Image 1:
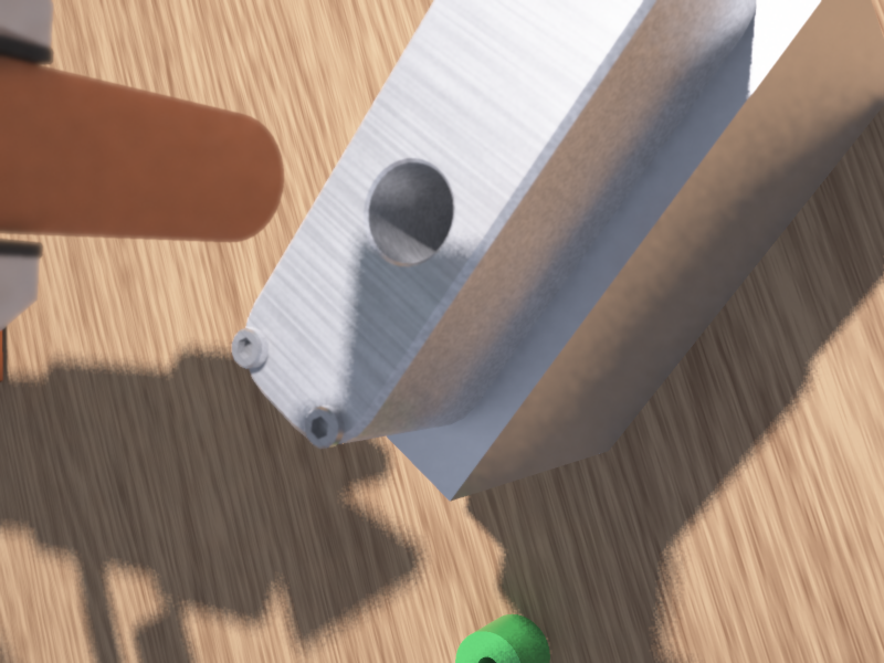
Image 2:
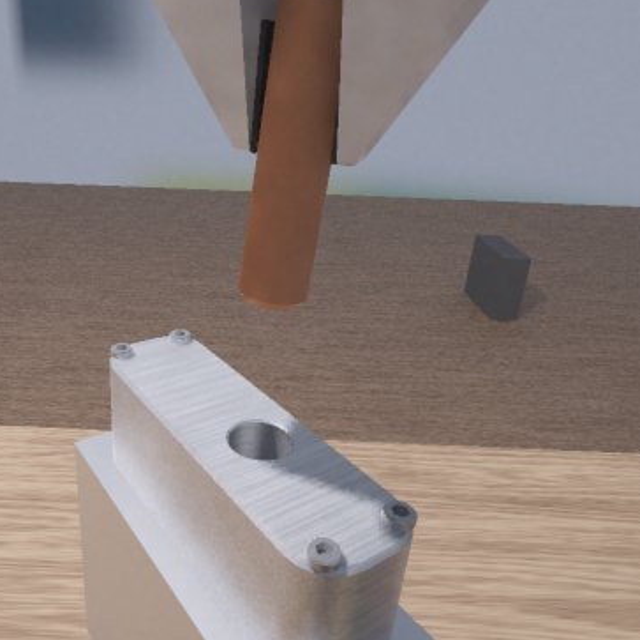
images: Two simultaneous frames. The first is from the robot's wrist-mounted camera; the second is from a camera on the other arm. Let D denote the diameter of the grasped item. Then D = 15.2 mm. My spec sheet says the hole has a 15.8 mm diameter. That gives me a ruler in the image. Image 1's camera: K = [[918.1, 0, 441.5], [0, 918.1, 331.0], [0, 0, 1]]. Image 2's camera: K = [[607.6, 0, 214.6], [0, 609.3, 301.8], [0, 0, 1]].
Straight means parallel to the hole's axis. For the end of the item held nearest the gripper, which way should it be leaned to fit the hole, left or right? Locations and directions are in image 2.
left

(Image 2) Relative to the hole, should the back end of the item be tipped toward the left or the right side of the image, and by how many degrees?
Toward the left side, 4 degrees

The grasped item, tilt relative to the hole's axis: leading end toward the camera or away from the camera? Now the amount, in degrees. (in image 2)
Toward, 3°
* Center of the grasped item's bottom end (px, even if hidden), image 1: (242, 179)
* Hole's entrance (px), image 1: (407, 212)
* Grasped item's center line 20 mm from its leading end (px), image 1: (116, 162)
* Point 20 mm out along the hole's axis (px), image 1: (328, 195)
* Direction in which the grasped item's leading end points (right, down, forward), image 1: [0.44, -0.06, 0.90]
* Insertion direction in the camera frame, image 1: [0.51, 0.00, 0.86]
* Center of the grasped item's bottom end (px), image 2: (271, 300)
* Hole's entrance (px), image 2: (260, 438)
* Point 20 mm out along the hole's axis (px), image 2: (265, 367)
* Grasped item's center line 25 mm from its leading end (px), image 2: (289, 187)
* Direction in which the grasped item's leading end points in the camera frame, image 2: [-0.12, 0.93, 0.35]
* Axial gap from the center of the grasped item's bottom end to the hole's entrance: 36.9 mm
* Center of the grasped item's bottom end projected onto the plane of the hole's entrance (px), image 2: (260, 439)
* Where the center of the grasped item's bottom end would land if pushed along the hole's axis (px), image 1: (406, 213)
